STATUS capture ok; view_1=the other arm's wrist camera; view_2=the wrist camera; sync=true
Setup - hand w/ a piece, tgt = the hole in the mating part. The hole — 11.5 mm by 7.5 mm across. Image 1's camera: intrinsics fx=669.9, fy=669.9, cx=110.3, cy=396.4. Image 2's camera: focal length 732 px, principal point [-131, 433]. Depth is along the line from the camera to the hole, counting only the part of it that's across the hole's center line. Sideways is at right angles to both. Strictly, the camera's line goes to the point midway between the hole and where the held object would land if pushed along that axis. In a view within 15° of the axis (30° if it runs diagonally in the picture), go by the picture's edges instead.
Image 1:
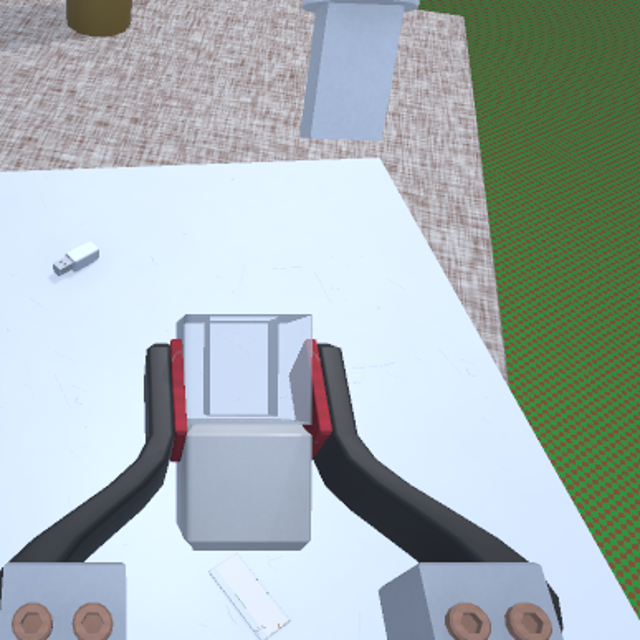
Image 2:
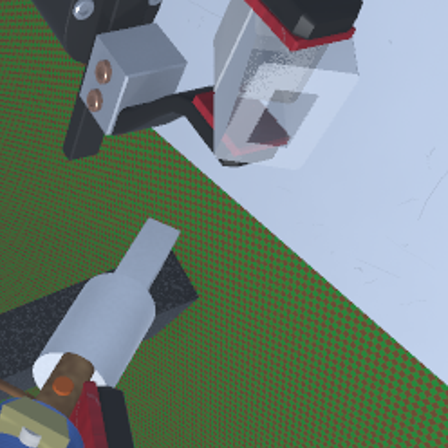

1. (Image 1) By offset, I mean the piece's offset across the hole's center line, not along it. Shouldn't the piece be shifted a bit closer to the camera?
No
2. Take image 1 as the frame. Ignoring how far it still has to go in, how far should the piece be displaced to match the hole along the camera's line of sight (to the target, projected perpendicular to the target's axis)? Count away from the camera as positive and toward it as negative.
+15 mm
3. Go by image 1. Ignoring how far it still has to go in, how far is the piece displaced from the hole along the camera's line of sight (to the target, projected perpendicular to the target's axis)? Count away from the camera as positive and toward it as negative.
-15 mm
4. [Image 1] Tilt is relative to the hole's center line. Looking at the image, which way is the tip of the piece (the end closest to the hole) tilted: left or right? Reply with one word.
left
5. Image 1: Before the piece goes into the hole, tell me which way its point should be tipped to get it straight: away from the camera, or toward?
Toward
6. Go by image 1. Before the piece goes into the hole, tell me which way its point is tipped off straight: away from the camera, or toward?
Away
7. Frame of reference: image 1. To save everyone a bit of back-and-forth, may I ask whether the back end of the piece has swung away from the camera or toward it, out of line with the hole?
Toward
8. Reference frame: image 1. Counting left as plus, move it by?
15 mm
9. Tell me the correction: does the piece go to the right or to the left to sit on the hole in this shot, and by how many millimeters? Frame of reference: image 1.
To the left, 15 millimeters
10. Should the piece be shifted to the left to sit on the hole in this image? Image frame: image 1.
Yes
